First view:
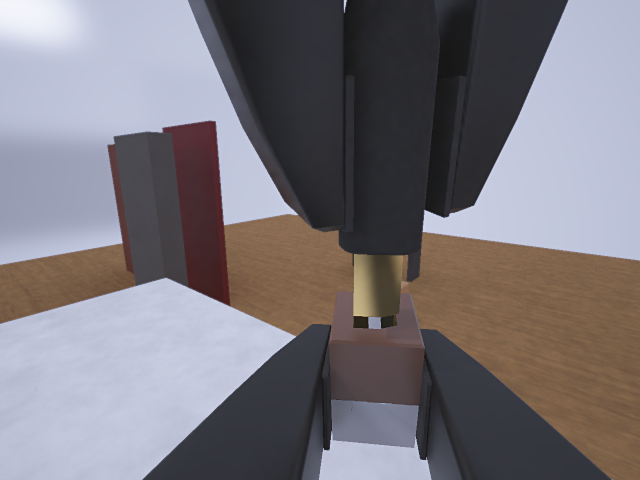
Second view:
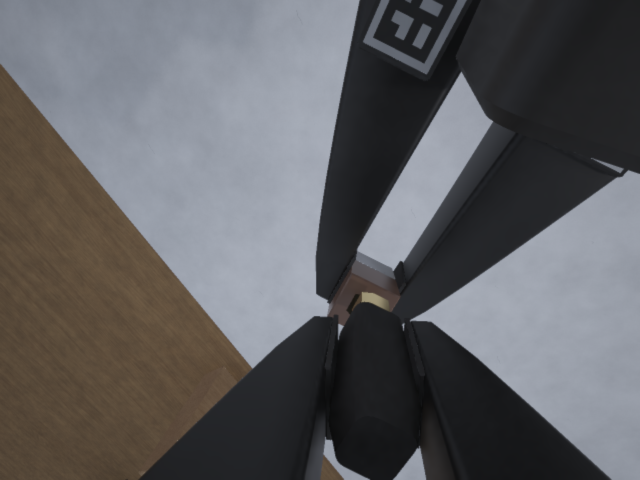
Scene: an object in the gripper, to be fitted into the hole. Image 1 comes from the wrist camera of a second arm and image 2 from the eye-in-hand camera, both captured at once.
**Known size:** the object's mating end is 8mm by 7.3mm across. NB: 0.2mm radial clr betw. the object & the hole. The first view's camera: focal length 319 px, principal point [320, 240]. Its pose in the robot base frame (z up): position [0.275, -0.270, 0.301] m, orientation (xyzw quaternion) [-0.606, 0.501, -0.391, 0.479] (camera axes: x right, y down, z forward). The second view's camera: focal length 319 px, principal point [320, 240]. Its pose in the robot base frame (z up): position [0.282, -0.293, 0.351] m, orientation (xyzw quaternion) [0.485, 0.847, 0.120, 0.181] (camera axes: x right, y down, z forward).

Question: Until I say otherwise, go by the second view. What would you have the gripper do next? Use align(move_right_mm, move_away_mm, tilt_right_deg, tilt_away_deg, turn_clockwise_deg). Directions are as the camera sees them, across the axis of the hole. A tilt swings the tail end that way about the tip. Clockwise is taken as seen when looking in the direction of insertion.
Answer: align(-1.8, 2.9, 1, -1, 0)
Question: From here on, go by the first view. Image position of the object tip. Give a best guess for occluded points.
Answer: [375, 304]
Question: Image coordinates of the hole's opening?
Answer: [374, 314]
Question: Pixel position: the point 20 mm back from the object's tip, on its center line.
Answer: [379, 188]
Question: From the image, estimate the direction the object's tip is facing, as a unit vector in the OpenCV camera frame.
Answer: [0.03, 0.93, 0.36]
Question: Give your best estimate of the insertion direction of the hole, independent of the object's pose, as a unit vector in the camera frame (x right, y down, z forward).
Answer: [0.04, 0.93, 0.38]
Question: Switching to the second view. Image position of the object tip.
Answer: [369, 306]
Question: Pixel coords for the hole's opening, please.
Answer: [362, 308]
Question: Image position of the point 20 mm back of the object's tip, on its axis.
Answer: [370, 350]
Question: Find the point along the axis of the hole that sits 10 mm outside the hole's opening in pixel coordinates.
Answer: [363, 326]
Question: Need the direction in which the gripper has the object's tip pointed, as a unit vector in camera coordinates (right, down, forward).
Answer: [0.13, -0.27, 0.95]
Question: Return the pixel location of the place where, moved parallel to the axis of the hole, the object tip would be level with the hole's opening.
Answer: [368, 298]
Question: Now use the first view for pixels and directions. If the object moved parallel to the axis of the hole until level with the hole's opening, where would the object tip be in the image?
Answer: [374, 325]
